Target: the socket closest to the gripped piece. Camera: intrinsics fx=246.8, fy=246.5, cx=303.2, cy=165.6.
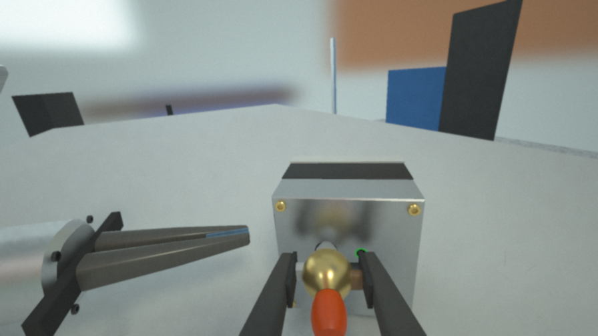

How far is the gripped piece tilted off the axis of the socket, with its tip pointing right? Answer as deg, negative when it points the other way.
-6

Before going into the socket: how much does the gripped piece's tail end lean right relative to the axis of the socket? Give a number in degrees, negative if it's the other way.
6

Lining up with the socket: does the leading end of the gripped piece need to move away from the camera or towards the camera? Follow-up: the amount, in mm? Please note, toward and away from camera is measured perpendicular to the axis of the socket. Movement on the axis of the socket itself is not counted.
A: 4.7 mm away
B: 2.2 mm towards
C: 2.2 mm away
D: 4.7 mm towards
A

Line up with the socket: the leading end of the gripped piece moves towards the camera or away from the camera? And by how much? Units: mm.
away, 4.7 mm

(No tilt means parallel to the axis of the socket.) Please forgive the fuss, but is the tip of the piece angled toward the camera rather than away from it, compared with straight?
Yes

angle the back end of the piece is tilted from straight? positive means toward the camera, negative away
-5°
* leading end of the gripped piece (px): (326, 245)
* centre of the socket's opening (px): (326, 251)
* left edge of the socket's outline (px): (314, 249)
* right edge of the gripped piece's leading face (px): (332, 246)
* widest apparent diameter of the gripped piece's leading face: 12 px
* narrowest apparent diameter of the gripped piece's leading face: 9 px
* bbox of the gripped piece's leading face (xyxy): [320, 241, 332, 250]
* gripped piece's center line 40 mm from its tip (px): (328, 309)
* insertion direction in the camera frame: [0.16, -0.35, 0.92]
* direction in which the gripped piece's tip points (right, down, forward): [0.06, -0.43, 0.90]
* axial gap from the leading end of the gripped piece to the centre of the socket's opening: 0.6 mm
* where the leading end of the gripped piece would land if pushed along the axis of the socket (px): (326, 244)
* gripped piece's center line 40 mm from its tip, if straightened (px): (319, 302)
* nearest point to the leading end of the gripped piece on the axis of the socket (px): (326, 252)
